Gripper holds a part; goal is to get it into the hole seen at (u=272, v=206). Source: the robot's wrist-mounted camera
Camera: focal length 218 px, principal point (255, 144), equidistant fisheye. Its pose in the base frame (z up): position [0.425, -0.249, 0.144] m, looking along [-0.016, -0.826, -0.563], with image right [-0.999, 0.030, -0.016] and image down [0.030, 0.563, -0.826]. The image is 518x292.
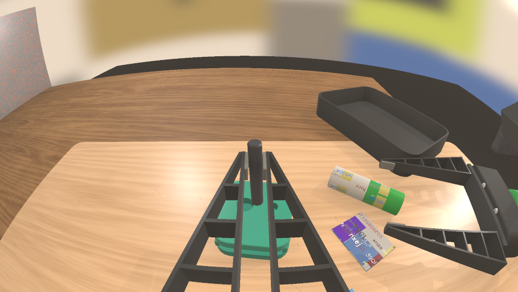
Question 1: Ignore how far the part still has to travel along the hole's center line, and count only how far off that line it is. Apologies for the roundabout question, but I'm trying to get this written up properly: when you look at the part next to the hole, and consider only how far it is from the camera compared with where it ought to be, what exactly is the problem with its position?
It's too close to the camera

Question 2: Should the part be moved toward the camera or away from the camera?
away from the camera

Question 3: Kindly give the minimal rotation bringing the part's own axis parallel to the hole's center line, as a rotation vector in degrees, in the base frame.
[0, -1, 0]

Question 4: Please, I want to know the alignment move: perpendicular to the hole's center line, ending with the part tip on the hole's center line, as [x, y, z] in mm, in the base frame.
[-11.5, -10.1, 0.0]

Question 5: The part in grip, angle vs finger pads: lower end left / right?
right

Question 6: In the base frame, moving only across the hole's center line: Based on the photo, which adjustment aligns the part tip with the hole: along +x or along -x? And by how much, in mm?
11.5 mm -x

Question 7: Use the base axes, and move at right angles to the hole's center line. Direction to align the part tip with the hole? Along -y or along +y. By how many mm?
10.1 mm -y

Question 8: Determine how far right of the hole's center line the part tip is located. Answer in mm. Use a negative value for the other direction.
-10.6

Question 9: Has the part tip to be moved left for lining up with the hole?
no

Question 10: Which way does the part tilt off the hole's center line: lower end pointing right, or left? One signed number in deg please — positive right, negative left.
+1

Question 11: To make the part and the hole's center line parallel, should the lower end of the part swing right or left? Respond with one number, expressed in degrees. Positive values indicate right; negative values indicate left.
-1

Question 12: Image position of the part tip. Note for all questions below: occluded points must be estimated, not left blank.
(257, 201)

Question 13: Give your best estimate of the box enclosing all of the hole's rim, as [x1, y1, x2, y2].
[267, 202, 278, 210]

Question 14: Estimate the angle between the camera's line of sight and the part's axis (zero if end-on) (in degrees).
40

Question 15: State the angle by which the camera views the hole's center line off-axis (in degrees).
39

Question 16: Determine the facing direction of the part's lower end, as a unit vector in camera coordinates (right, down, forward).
[0.04, 0.82, 0.57]

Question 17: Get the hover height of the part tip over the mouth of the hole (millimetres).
17.8

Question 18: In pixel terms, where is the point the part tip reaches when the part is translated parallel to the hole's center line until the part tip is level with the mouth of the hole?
(257, 218)

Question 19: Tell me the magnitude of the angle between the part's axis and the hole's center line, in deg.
1
